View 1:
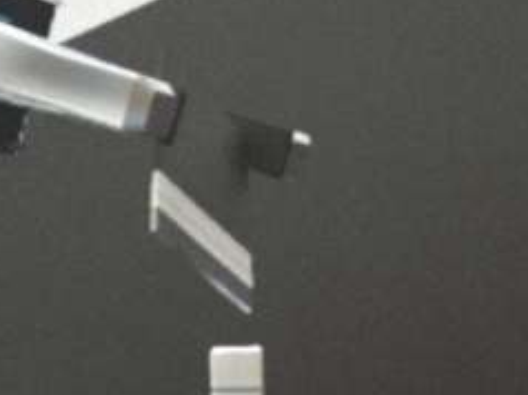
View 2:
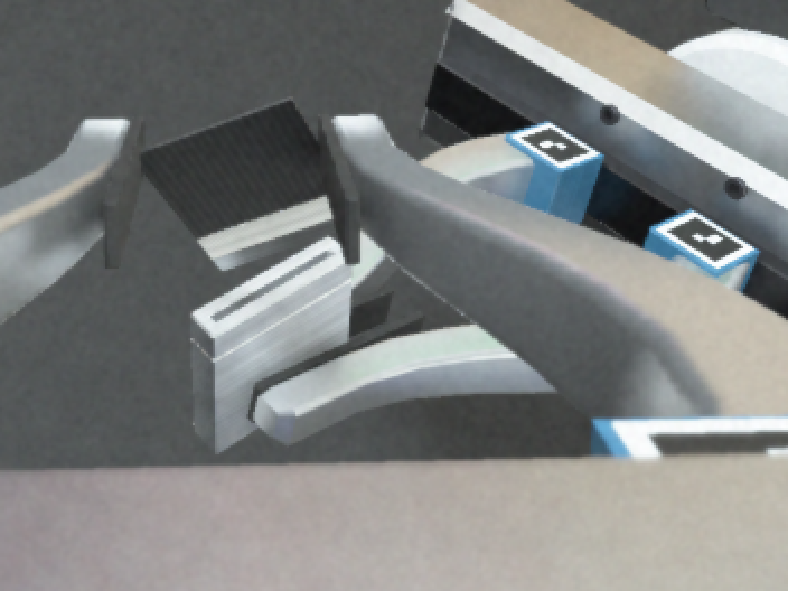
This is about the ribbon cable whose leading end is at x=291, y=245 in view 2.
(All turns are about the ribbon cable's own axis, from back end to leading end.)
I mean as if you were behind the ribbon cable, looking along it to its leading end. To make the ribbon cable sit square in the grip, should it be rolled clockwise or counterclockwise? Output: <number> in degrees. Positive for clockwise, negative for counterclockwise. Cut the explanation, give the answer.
7

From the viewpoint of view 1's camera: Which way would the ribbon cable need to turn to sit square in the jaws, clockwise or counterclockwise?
counterclockwise
